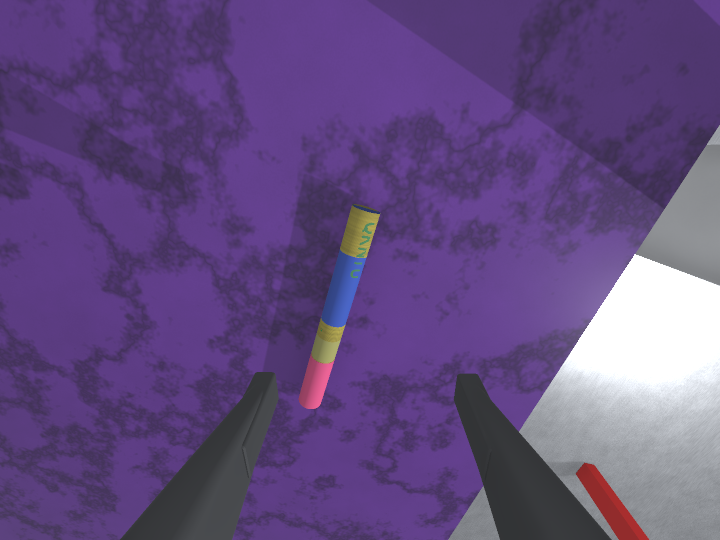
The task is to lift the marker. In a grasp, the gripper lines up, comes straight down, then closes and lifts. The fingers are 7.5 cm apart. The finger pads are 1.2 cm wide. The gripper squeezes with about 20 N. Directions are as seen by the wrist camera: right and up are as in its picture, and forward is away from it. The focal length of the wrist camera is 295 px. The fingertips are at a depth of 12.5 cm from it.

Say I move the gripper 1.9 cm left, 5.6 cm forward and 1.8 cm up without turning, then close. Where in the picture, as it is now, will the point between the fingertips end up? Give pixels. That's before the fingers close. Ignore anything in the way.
(332, 320)

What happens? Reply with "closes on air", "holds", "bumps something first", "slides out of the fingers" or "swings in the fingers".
slides out of the fingers

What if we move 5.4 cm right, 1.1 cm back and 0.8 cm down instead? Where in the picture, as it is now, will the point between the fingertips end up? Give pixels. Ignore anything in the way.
(507, 419)

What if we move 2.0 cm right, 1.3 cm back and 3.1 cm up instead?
(419, 317)

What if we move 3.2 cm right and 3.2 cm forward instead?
(424, 362)

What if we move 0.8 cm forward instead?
(365, 379)
